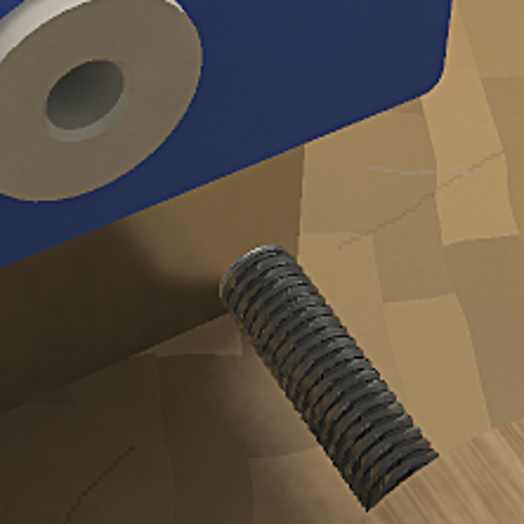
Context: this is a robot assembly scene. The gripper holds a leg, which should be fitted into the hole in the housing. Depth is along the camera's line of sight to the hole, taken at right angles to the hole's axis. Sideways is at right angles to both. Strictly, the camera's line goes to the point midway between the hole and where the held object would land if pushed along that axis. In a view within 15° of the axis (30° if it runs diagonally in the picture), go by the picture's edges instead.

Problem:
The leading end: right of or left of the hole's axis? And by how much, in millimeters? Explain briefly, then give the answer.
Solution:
Leading end at (253, 273), hole at (89, 100)
Gap along the axis ≈ 21.4 mm
Pushed straight in, it lands at (115, 86)
Its miss has a component of 29.2 px right
Scale that way ≈ 12.86 px/mm
Offset = 29.2 / 12.86 = 2.3 mm
So: 2.3 mm right

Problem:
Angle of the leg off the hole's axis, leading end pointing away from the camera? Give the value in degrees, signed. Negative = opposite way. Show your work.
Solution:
Leading end at (253, 273)
20 mm back along its center line: (416, 503)
If it were straight, that would be at (417, 495)
The difference has a component of 6.0 px away from the camera
At about 7.24 px/mm, that's 6.0 / 7.24 = 0.8 mm
Its tail end leans asin(0.8 / 20) = 2° that way, so its leading end points toward the camera
So: -2

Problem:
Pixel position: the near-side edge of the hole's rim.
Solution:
(71, 76)

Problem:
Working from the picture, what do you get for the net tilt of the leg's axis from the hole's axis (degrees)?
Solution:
3
